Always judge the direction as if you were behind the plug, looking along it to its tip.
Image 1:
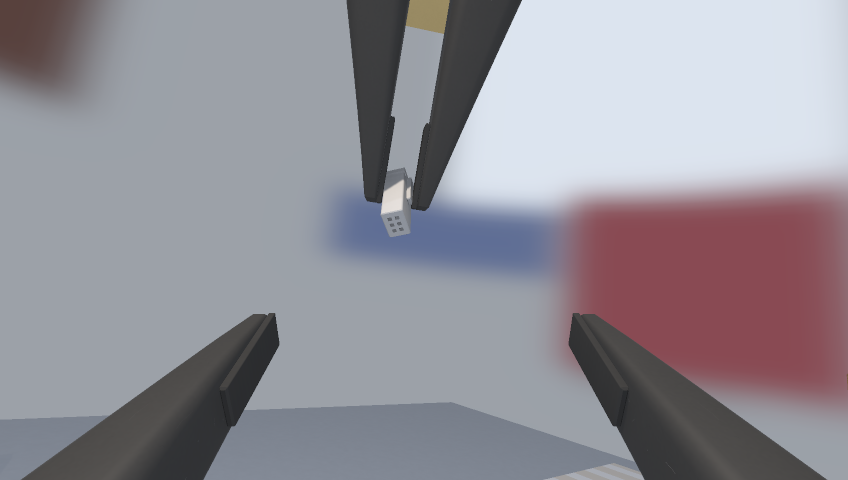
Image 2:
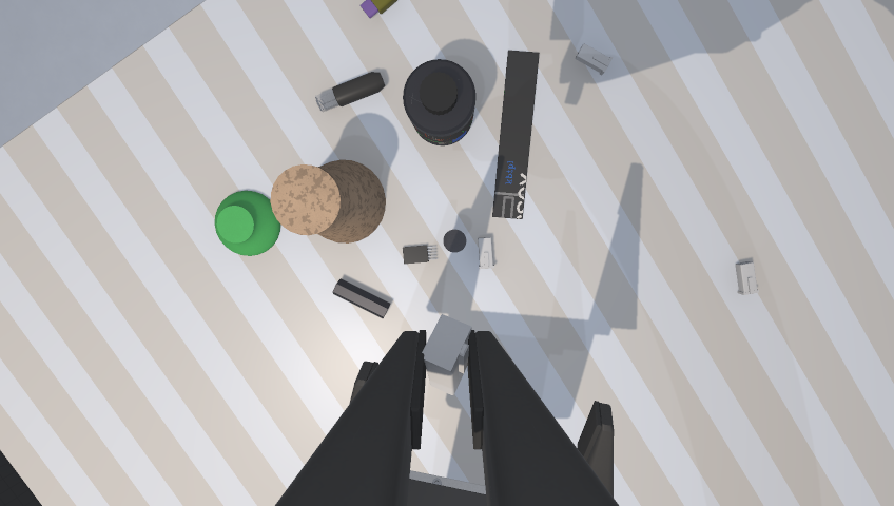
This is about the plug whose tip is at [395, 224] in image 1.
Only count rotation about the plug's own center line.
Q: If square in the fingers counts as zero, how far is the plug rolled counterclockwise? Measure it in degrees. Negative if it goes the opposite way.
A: -25.1

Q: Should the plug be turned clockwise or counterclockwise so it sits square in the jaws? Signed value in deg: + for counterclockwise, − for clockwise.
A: 25.1

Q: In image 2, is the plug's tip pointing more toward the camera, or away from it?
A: away
